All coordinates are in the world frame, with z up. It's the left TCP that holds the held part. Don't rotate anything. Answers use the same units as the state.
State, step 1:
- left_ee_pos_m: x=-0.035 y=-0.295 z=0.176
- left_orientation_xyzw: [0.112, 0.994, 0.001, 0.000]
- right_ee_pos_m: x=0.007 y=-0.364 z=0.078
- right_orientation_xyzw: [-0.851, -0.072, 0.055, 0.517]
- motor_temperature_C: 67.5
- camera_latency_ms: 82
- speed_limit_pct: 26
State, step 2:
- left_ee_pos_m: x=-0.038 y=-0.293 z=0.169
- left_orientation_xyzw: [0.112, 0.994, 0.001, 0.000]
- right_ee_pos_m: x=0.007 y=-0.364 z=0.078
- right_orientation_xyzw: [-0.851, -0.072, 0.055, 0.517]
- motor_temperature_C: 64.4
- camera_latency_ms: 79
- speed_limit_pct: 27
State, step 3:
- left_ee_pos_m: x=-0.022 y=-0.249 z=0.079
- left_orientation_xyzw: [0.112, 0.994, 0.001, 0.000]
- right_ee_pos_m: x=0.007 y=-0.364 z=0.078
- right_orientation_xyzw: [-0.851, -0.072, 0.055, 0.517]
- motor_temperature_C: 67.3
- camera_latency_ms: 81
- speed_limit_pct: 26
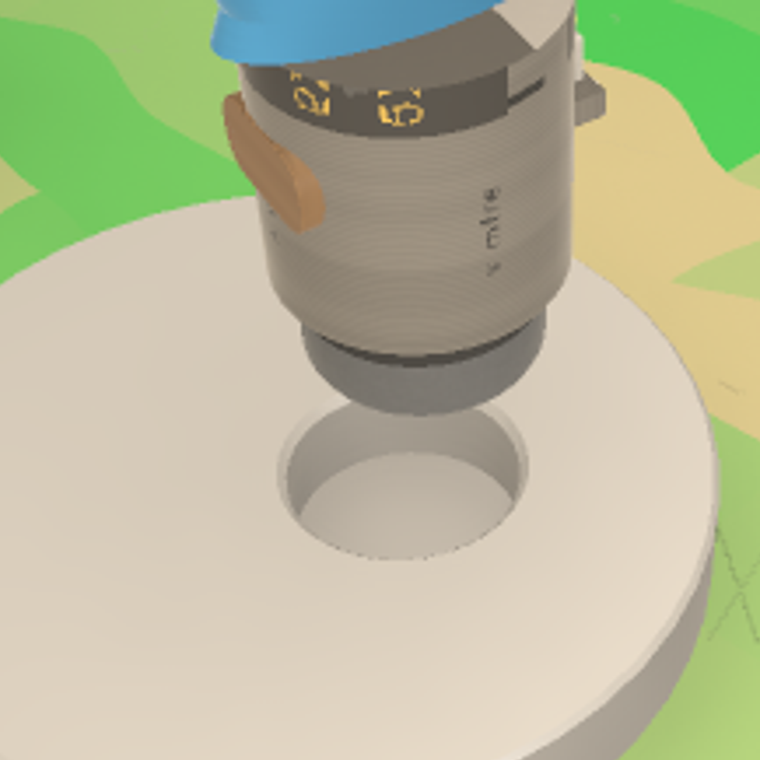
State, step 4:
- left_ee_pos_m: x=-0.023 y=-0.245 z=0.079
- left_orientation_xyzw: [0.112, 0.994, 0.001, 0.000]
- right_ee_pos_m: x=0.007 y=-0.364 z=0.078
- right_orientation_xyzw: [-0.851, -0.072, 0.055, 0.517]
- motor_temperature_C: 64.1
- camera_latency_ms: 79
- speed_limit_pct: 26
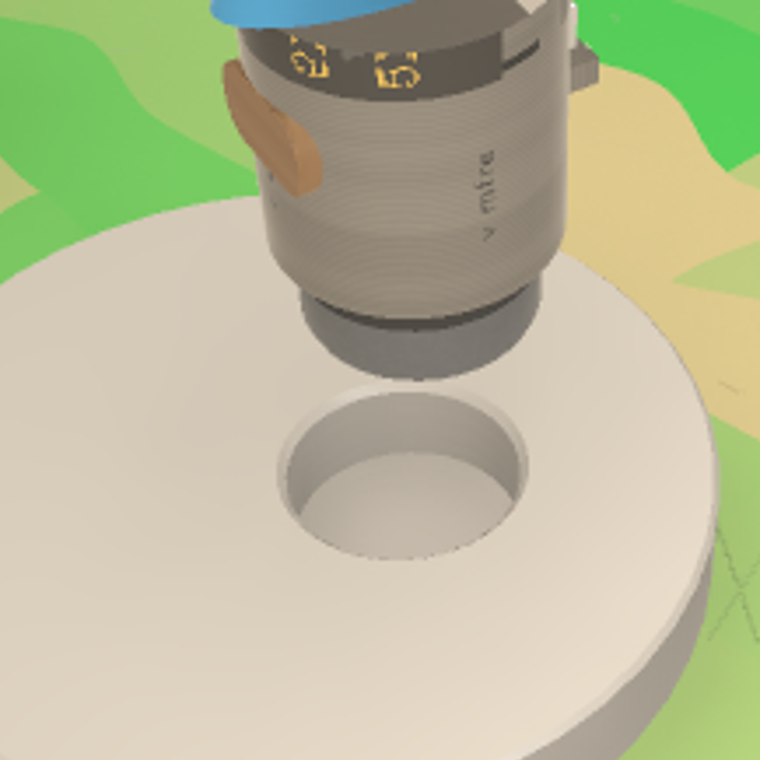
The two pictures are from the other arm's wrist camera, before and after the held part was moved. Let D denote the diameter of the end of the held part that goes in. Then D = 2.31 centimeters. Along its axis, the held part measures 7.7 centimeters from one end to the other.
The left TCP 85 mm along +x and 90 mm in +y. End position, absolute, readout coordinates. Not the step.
x=0.062 y=-0.155 z=0.079
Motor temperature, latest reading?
64.1 C
